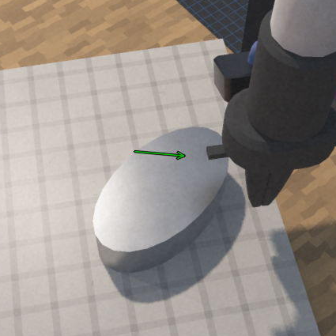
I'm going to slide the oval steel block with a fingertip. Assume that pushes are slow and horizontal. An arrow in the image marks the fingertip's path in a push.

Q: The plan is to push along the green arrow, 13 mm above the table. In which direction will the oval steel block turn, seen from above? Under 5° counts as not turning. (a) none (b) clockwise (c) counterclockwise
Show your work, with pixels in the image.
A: The push goes from [134, 151] to [183, 155].
In the image, it goes mostly right.
The center of mass is at [163, 197]. Projected to the push's height, it's at [163, 202].
The push's line passes above the center of mass.
Pushing right, above the center of mass, turns it clockwise.
Answer: b
